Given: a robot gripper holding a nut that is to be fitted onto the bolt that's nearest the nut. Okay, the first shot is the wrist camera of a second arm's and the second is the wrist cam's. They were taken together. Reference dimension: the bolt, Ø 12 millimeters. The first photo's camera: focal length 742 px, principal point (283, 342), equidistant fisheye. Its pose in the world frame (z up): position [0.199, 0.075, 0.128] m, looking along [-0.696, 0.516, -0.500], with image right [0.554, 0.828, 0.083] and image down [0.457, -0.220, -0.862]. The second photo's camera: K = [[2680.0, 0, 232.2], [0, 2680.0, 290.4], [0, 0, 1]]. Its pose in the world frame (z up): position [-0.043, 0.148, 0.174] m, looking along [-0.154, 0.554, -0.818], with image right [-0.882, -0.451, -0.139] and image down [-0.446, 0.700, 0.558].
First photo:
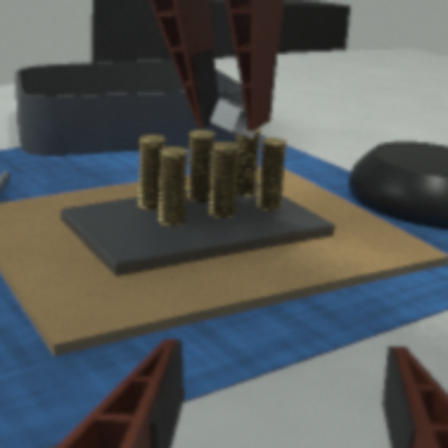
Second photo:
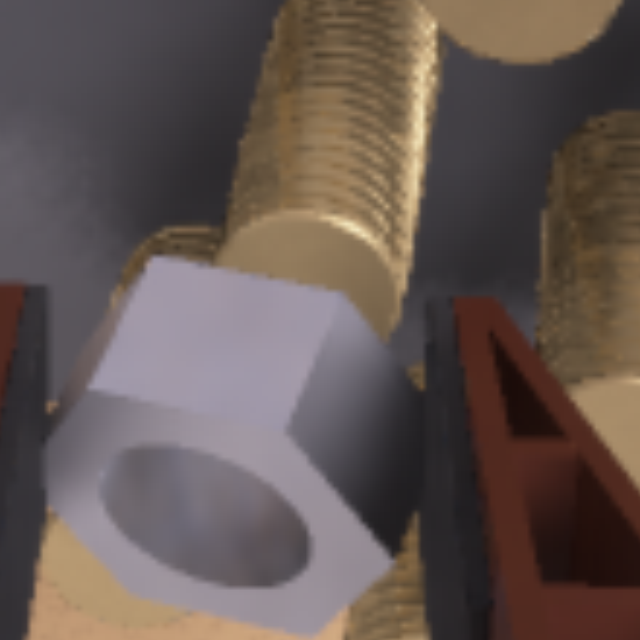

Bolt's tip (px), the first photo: (226, 145)
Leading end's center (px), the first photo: (231, 128)
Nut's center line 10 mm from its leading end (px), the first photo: (240, 107)
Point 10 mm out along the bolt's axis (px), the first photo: (227, 122)
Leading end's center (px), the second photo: (264, 380)
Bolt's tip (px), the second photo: (305, 294)
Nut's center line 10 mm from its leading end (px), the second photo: (205, 515)
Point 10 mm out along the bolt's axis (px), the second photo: (284, 393)
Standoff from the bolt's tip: 0.75 cm
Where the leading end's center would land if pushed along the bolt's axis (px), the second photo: (280, 307)
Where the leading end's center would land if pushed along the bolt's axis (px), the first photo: (230, 145)
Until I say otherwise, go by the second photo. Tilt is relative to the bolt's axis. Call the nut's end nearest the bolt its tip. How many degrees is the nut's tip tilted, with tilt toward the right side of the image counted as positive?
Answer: 9°
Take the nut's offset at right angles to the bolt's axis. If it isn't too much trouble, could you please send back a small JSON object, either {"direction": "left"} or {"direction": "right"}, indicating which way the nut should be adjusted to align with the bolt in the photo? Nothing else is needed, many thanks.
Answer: {"direction": "right"}
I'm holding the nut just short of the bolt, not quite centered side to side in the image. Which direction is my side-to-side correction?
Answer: Rightward.
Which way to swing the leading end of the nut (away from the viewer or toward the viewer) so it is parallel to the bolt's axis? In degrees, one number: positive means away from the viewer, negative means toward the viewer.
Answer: 17
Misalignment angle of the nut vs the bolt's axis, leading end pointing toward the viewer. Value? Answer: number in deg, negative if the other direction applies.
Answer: 17
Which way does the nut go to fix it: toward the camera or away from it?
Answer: Toward the camera, 1.3 mm.
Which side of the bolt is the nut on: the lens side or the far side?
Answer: the far side
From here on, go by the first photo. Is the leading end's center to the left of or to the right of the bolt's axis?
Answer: Right
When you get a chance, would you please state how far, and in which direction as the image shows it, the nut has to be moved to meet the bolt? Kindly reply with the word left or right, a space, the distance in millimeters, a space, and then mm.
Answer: left 1.9 mm
